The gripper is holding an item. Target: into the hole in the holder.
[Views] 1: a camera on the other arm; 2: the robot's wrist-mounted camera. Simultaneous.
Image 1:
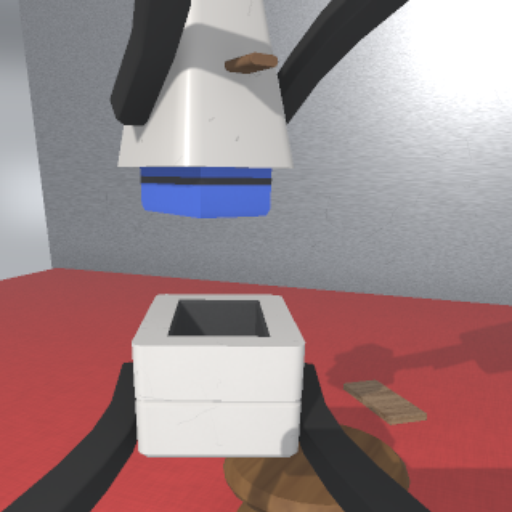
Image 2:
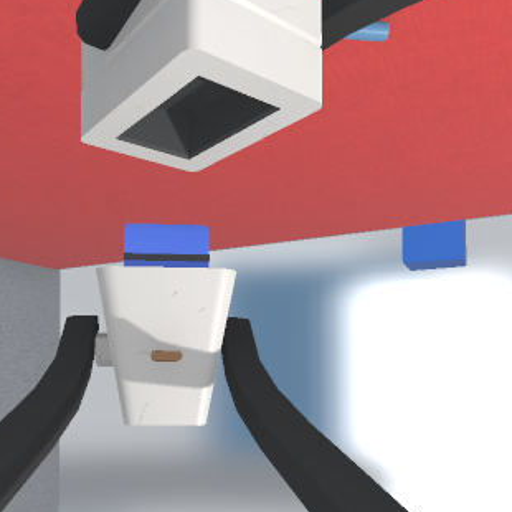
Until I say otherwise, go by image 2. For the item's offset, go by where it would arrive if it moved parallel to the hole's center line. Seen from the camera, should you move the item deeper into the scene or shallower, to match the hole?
Shallower
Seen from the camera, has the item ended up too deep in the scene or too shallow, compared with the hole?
Too deep
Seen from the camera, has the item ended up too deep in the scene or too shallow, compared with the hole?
Too deep
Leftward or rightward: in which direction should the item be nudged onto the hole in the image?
Rightward
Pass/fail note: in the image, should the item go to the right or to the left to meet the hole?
To the right
